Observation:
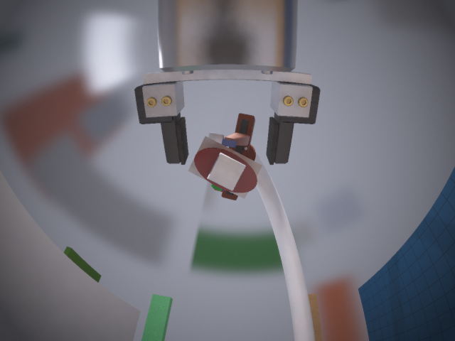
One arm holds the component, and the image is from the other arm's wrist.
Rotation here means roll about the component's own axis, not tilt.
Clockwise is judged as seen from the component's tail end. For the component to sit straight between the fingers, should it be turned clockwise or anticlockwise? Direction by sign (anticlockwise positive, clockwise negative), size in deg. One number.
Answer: -16
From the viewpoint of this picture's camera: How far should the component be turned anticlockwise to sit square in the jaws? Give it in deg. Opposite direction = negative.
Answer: 16
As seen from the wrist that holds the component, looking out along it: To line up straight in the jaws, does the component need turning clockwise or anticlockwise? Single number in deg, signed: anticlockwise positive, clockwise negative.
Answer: -16
